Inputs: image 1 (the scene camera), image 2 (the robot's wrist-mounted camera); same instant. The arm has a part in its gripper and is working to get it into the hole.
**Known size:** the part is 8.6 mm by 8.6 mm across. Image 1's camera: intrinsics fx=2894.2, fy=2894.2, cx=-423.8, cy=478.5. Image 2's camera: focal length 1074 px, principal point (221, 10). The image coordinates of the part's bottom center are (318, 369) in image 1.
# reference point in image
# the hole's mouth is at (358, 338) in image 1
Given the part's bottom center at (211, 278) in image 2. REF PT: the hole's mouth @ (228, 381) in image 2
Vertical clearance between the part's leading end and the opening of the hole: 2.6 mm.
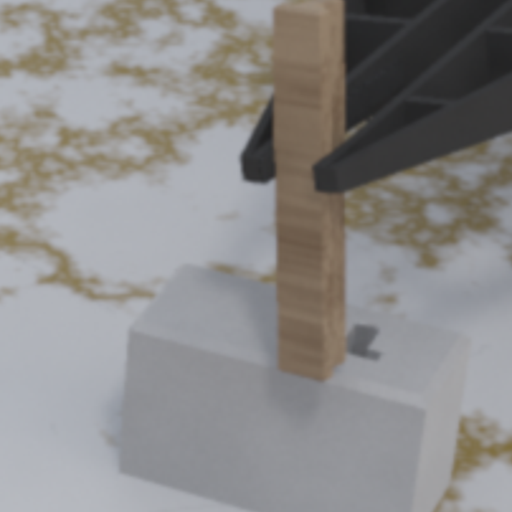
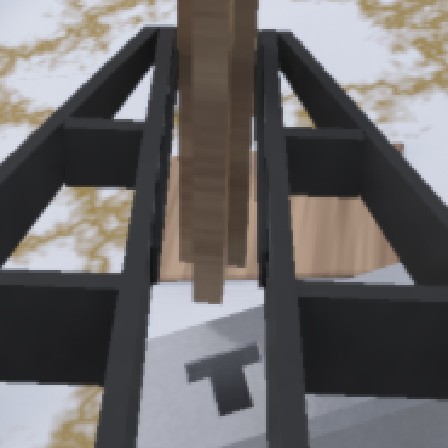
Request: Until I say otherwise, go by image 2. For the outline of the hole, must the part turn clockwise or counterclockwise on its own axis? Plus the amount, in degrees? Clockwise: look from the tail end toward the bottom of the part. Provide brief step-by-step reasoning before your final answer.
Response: Across its bottom, its midline runs from (182, 276) to (240, 281)
Matched to the hole, that would run from (182, 283) to (239, 274)
So it's rolled about 19° clockwise
So: Counterclockwise, 19°

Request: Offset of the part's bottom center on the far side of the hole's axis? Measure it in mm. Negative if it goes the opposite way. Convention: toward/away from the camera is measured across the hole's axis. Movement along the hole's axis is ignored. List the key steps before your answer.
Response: Image 2: bottom at (211, 278), hole at (228, 381)
Image 1: bottom at (318, 369), hole at (358, 338)
Let g be the gap along the axis, d the offset away from image 2's camera, and s the offset to the right in image 2
s ≈ 1.2 mm
In image 2 it looks 12.4 mm out along the axis: 0.69 g + 0.73 d = 12.4
In image 1 it looks -5.4 mm out along the axis: 0.84 g - 0.53 d + 0.16 s = -5.4
Solving: g = 2.5 mm, d = 14.6 mm
So: 14.6

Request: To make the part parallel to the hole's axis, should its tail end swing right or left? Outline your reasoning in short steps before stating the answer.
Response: Bottom at (211, 278)
30 mm back along its center line: (213, 102)
If it were straight, that would be at (158, 83)
The difference has a component of 47.0 px right
At about 8.87 px/mm, that's 47.0 / 8.87 = 5.3 mm
Its tail end leans asin(5.3 / 30) = 10° that way, so its bottom points left
So: Left

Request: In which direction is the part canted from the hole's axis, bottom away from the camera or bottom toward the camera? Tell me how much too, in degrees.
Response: Away, 10°

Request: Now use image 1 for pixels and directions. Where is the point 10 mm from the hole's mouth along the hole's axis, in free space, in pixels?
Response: (365, 284)

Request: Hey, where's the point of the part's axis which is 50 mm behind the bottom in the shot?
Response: (315, 50)

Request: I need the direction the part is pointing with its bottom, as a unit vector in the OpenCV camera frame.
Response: [0.11, 0.92, 0.37]

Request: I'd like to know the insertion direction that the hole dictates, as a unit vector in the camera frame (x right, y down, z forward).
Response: [0.06, 0.80, 0.59]

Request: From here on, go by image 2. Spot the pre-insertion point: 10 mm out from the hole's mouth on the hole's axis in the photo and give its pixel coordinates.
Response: (211, 318)

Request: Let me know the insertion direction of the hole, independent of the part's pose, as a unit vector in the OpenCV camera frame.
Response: [0.19, 0.86, 0.47]

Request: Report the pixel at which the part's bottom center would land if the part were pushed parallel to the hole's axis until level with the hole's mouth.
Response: (215, 293)

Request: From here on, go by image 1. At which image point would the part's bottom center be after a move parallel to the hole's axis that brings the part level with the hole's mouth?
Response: (317, 383)
